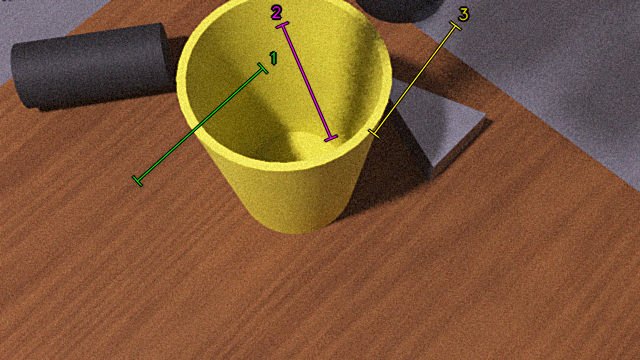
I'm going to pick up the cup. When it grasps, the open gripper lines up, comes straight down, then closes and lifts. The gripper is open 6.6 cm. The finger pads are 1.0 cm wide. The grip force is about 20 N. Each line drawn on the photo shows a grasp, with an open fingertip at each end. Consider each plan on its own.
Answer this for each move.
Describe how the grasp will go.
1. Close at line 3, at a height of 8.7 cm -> A finger hits the cup on the way in.
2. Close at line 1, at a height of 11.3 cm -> The fingers miss it, and close on air.
